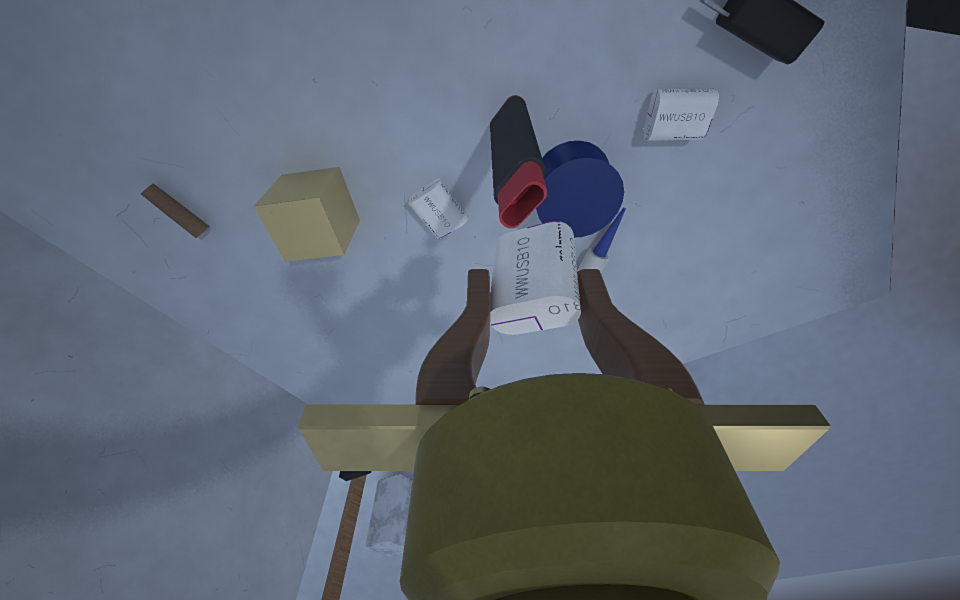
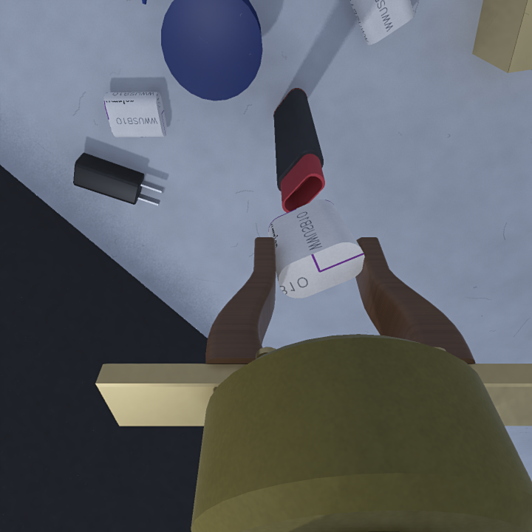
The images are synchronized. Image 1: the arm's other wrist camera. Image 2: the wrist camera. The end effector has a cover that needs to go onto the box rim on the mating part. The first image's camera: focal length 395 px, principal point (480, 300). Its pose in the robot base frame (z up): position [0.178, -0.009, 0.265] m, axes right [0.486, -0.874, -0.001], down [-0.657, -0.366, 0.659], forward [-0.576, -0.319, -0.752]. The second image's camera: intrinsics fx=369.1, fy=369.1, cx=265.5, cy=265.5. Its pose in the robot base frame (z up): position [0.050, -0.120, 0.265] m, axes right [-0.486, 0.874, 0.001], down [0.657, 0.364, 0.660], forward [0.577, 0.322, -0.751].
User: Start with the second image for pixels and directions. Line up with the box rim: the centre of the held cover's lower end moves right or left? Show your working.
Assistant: Leading end at (302, 224), box rim at (303, 194)
Gap along the axis ≈ 25.4 mm
Pushed straight on, it lands at (298, 192)
Its miss has a component of 4.1 px left
Scale that way ≈ 2.19 px/mm
Offset = 4.1 / 2.19 = 1.9 mm
=> right
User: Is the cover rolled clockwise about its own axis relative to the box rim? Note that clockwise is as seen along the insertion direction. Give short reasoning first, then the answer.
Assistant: Across its leading end, its midline runs from (270, 238) to (336, 209)
Matched to the box rim, that would run from (280, 249) to (326, 196)
So it's rolled about 29° clockwise
=> yes
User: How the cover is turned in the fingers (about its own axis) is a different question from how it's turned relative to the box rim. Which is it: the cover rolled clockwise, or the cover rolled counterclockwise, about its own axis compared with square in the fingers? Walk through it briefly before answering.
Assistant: Across its leading end, its midline runs from (270, 238) to (336, 209)
Square in the fingers, that would run from (267, 225) to (338, 222)
So it's rolled about 24° counterclockwise
=> counterclockwise
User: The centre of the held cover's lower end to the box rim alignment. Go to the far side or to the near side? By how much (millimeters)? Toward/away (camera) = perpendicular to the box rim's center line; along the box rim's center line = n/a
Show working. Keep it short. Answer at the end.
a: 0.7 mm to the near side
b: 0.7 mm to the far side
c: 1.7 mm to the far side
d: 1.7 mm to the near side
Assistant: The second image: leading end at (302, 224), box rim at (303, 194)
The first image: leading end at (533, 242), box rim at (522, 206)
Let g be the gap along the axis, d the offset away from the second image's camera, and s the offset to the right in the second image
s ≈ -1.9 mm
In the second image it looks 11.5 mm out along the axis: 0.51 g + 0.86 d + 0.01 s = 11.5
In the first image it looks 13.7 mm out along the axis: 0.48 g - 0.88 d - 0.03 s = 13.7
Solving: g = 25.4 mm, d = -1.7 mm
=> c
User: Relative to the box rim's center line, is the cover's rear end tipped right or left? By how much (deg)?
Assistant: 7° right
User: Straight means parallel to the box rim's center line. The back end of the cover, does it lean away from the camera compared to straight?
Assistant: No
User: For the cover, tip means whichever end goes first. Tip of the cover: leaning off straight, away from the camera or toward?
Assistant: Away
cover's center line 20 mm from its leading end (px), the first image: (533, 281)
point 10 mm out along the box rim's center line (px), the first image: (524, 218)
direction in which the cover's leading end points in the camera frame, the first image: [0.09, -0.76, 0.64]
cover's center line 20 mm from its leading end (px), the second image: (312, 248)
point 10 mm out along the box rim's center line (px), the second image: (304, 206)
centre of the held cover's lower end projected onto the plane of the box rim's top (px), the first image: (527, 209)
